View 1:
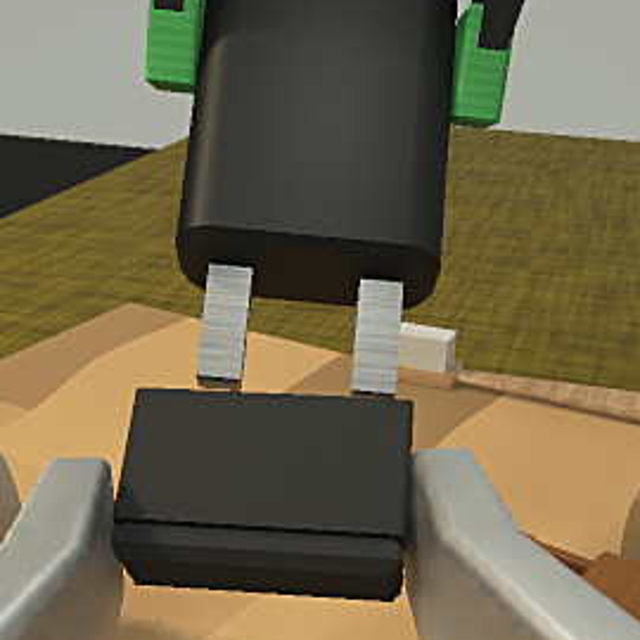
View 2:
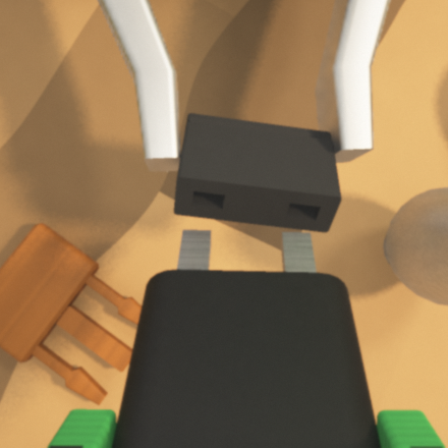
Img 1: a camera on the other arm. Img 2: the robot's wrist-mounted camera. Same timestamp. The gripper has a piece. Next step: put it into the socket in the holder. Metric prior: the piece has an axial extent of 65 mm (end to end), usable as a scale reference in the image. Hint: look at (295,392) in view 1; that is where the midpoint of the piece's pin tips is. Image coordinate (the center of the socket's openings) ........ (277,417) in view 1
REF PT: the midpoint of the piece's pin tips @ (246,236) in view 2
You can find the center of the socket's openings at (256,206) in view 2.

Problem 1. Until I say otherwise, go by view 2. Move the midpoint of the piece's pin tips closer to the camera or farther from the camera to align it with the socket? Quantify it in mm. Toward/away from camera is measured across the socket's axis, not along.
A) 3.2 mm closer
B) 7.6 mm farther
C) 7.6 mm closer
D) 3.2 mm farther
A
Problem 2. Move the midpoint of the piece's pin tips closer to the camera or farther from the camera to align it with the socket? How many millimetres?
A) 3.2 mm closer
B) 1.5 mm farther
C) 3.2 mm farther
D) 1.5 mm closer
A
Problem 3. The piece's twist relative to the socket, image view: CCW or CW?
CCW
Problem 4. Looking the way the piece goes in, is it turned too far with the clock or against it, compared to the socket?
Against it
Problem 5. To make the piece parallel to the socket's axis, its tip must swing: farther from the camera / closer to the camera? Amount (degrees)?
9° closer
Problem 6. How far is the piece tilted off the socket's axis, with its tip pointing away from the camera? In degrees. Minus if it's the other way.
9
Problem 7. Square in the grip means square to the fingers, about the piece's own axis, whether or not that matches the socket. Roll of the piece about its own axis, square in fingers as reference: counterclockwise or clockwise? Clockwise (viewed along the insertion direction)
Clockwise
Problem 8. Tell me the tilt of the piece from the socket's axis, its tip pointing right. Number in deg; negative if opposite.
-1
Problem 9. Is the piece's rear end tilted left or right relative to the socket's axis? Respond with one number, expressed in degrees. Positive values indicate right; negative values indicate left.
1
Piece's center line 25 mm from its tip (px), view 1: (310,234)
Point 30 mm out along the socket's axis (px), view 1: (299,241)
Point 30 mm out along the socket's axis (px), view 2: (254,328)
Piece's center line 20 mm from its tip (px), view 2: (246,307)
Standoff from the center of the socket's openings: 6.1 mm
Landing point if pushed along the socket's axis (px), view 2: (247,215)
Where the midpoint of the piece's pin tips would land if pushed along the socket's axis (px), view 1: (290,430)
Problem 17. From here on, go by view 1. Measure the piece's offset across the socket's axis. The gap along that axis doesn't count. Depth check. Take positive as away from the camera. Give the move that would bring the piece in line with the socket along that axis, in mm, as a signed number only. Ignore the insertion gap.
-3.2
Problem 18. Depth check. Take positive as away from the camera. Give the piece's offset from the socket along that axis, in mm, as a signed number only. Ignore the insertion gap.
+3.2
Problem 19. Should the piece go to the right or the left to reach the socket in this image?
The left
